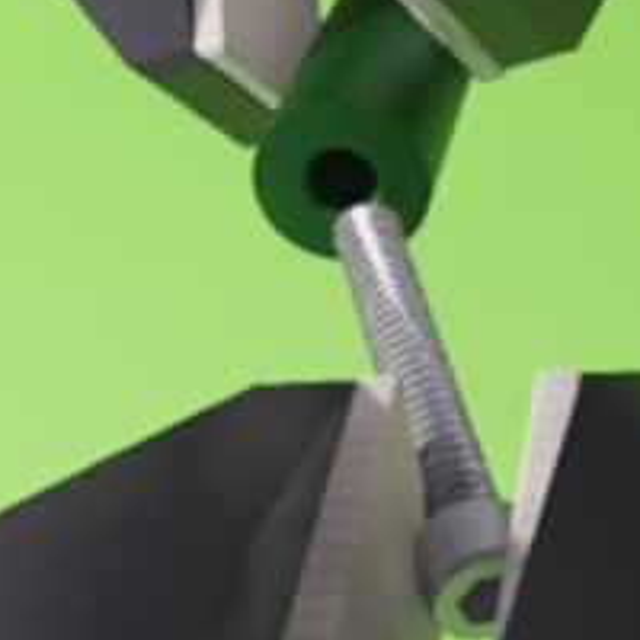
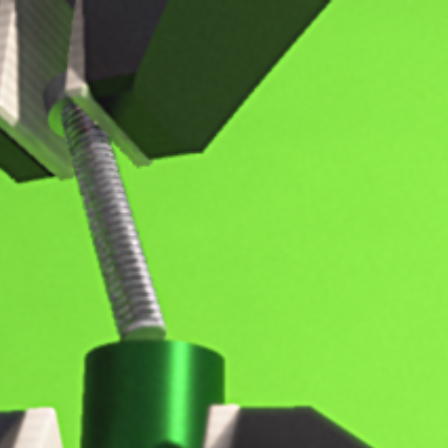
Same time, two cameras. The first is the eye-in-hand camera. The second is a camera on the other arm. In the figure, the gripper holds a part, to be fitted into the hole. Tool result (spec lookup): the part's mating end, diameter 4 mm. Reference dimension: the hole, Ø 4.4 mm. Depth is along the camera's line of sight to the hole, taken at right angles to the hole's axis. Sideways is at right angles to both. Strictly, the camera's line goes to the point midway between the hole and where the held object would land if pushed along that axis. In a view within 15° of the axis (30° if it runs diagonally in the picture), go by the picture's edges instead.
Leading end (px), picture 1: (366, 230)
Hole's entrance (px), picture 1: (340, 184)
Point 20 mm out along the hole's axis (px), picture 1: (259, 388)
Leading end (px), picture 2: (144, 338)
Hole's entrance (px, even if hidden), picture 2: (154, 361)
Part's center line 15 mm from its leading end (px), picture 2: (104, 199)
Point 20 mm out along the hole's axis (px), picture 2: (167, 131)
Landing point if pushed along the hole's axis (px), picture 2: (143, 369)
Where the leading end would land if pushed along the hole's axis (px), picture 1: (374, 207)
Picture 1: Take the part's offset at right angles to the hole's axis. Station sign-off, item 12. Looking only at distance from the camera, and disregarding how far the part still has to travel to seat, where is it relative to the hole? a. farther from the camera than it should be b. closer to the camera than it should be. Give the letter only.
a
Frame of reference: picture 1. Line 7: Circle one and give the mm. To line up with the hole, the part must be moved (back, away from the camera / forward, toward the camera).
Forward, toward the camera, 0.7 mm
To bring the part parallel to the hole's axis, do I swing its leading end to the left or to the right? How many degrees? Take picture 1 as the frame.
21.8° right
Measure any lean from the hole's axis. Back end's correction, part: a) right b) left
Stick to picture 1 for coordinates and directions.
b
